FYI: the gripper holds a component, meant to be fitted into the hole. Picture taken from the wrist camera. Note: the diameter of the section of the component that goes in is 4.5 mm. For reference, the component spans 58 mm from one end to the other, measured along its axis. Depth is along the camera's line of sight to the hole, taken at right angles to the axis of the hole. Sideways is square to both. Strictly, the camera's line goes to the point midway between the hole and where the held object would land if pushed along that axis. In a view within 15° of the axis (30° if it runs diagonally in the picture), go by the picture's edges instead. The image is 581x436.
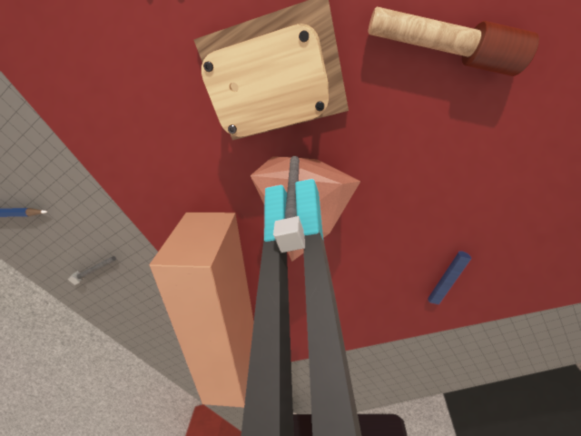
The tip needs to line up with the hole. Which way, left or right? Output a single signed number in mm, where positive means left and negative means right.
43
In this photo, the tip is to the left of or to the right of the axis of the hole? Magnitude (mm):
43 mm right
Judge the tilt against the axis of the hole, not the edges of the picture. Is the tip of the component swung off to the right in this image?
No.
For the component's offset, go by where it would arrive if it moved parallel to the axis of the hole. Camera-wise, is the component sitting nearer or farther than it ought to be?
farther
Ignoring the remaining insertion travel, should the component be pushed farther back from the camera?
No.
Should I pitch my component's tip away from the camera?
Yes.
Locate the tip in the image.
(294, 160)
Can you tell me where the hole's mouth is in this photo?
(233, 87)
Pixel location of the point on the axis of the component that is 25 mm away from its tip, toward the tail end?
(292, 188)
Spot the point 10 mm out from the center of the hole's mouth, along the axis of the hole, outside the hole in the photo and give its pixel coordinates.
(228, 91)
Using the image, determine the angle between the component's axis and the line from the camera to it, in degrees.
27
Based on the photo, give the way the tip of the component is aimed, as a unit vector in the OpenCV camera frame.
[0.04, -0.60, 0.80]
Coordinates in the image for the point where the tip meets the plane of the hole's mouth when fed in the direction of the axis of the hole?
(298, 141)
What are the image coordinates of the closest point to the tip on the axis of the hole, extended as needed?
(218, 99)
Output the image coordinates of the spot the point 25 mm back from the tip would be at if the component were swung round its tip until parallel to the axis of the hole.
(289, 184)
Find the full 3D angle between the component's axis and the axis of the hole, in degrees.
5
